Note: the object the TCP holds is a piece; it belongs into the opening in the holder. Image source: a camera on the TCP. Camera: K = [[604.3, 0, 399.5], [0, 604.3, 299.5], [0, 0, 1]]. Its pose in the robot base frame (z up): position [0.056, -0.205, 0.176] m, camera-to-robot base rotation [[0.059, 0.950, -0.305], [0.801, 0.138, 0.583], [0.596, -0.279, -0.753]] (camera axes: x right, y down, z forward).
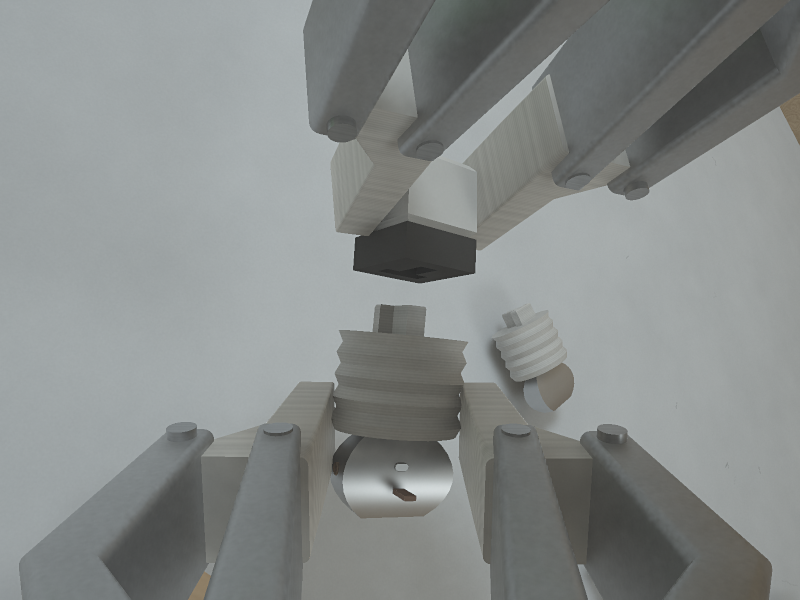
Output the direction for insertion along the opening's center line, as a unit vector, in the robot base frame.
[-0.98, 0.00, 0.19]
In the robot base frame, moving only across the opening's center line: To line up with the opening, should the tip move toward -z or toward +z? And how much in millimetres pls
+z, 1.6 mm
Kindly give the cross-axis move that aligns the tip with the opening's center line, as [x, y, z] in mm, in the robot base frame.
[0.3, 0.0, 1.6]
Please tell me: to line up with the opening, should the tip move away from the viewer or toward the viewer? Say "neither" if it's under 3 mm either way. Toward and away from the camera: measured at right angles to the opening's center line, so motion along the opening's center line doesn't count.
neither
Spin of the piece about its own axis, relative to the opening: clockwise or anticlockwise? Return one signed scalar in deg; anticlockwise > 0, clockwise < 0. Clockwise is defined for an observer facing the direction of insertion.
13
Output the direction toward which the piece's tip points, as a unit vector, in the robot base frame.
[-0.96, -0.02, 0.27]
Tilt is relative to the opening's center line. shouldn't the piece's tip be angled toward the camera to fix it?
no
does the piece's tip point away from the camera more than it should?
no
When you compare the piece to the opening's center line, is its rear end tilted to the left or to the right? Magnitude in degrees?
left, 2°
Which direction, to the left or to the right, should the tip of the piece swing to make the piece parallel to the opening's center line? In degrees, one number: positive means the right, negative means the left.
-2
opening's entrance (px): [413, 271]
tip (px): [406, 306]
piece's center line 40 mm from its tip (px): [389, 495]
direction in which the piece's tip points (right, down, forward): [0.09, -0.99, 0.08]
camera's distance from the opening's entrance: 13.1 cm
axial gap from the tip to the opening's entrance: 7.4 mm
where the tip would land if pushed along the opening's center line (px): [408, 272]
